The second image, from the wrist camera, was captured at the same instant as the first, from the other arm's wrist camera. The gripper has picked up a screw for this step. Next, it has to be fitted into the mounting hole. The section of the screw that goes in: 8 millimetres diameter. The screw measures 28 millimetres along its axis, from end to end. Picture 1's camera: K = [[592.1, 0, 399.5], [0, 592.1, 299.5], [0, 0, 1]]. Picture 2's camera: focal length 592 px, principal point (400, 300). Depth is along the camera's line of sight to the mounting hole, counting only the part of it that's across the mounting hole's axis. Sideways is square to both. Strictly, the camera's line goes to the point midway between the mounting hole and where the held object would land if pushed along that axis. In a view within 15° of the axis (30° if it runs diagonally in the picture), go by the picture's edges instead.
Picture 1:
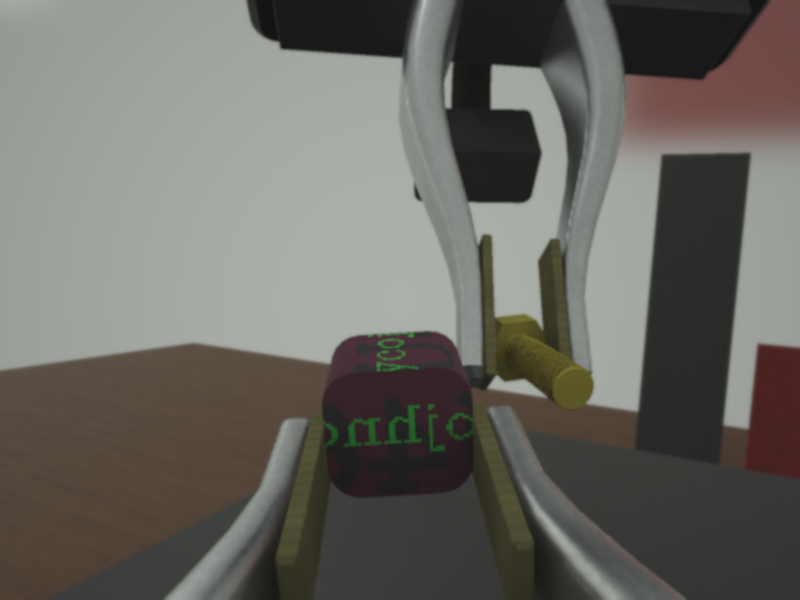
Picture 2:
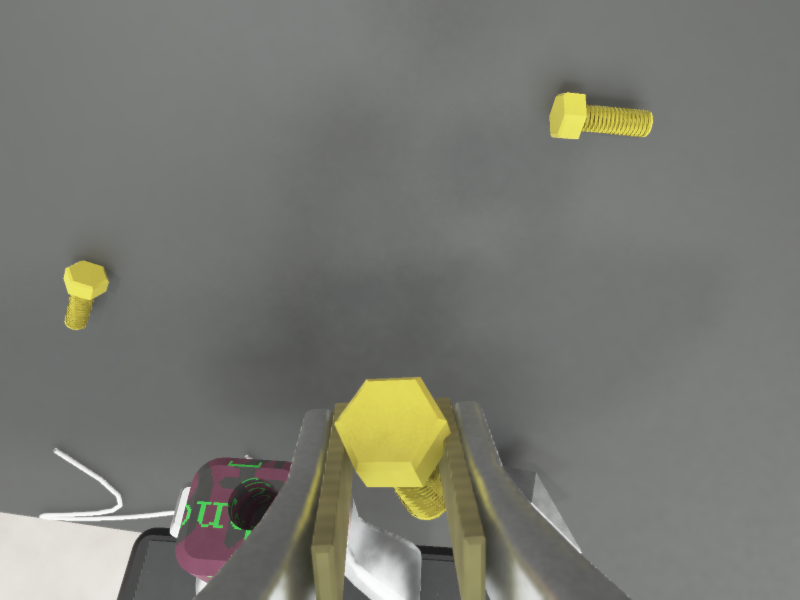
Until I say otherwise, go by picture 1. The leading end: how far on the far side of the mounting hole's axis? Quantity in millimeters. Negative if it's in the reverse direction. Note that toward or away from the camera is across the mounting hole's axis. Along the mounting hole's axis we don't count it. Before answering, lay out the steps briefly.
Picture 1: leading end at (574, 389), mounting hole at (407, 391)
Picture 2: leading end at (427, 495), mounting hole at (253, 503)
Let g be the gap along the axis, d the offset away from picture 1's camera, and s the offset to the right in picture 1
s ≈ 25.7 mm
In picture 1 it looks -2.2 mm out along the axis: 0.41 g - 0.86 d + 0.29 s = -2.2
In picture 2 it looks -17.3 mm out along the axis: 0.35 g + 0.35 d - 0.87 s = -17.3
Solving: g = 2.2 mm, d = 12.3 mm
So: 12.3
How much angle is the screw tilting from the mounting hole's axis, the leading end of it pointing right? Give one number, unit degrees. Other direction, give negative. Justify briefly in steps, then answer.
Leading end at (574, 389)
20 mm back along its center line: (524, 354)
If it were straight, that would be at (543, 348)
The difference has a component of 20.0 px left
At about 5.0 px/mm, that's 20.0 / 5.0 = 4.0 mm
Its back end leans asin(4.0 / 20) = 12° that way, so its leading end points right
So: 12
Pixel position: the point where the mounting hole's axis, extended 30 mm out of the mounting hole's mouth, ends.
(402, 333)
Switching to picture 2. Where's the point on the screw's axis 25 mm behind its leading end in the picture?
(393, 430)
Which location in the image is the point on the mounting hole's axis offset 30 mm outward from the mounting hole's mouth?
(199, 436)
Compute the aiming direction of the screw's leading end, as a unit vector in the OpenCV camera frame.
[0.21, 0.59, 0.78]
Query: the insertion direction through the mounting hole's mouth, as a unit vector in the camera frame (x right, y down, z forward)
[0.01, 0.56, 0.83]
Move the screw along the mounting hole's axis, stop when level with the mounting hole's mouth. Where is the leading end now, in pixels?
(427, 499)
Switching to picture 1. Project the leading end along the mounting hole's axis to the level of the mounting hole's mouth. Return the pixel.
(578, 394)
